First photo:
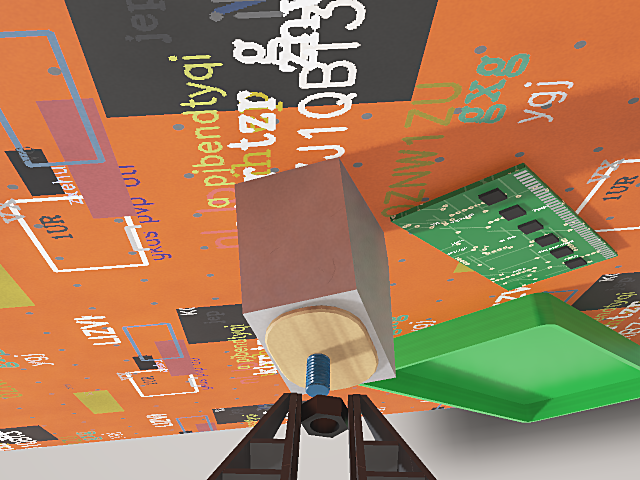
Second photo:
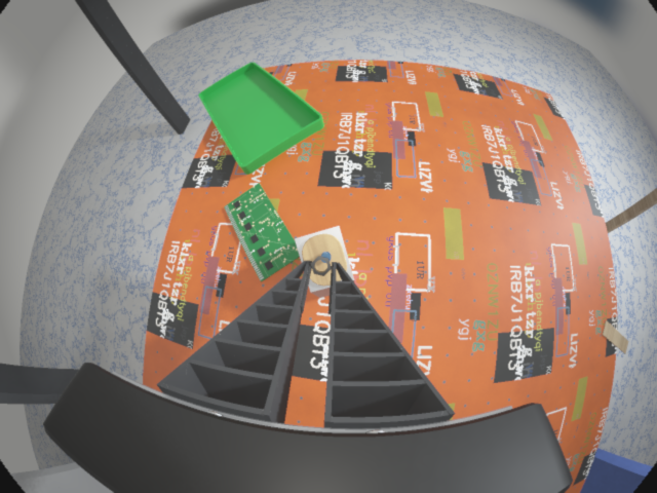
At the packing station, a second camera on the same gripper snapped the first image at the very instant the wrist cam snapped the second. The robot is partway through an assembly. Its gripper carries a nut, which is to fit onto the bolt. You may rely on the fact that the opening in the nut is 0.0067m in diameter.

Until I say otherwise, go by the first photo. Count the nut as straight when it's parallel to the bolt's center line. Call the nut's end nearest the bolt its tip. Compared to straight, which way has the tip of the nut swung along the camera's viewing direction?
Toward the camera

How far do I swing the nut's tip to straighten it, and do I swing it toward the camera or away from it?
2°, away from the camera

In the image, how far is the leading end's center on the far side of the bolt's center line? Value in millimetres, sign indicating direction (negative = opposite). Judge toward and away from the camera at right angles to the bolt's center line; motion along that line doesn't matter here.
-3
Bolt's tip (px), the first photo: (317, 391)
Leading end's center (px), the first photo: (325, 406)
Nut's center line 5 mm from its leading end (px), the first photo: (324, 425)
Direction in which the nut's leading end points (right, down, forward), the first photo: [0.03, -0.71, 0.70]
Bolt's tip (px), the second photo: (325, 258)
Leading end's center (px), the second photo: (321, 265)
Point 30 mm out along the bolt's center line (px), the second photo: (323, 266)
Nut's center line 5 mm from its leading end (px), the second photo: (321, 266)
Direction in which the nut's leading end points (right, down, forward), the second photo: [0.01, 0.00, 1.00]
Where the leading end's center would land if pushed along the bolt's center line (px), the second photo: (322, 263)
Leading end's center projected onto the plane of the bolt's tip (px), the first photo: (325, 383)
